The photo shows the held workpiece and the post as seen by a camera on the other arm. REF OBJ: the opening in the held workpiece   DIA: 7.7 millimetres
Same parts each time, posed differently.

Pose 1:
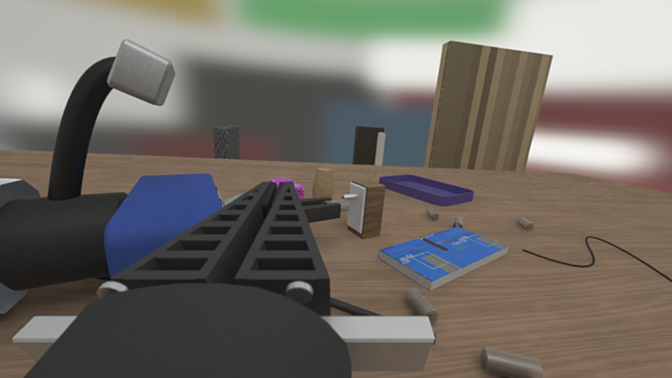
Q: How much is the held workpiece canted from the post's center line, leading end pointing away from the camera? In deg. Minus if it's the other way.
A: 8
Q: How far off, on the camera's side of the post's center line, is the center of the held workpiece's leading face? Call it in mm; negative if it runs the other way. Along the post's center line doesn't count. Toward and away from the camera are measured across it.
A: 22.7
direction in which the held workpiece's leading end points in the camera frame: [0.79, -0.04, 0.62]
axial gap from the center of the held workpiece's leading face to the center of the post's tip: 11.8 mm

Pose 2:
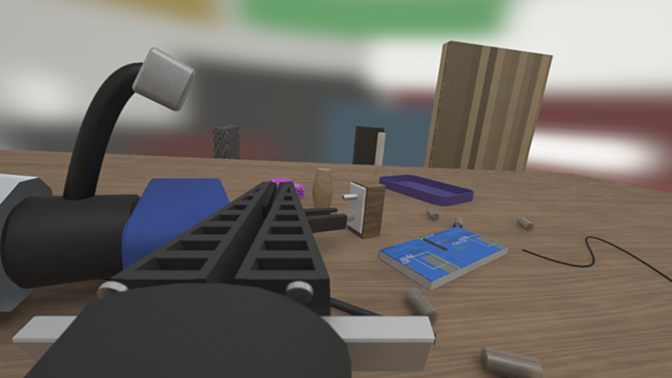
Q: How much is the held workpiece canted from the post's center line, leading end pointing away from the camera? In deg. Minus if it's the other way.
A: 3
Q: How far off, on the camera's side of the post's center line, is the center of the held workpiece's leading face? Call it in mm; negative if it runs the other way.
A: 22.6
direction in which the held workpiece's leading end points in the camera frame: [0.82, -0.14, 0.56]
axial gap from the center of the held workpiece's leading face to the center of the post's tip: 6.3 mm
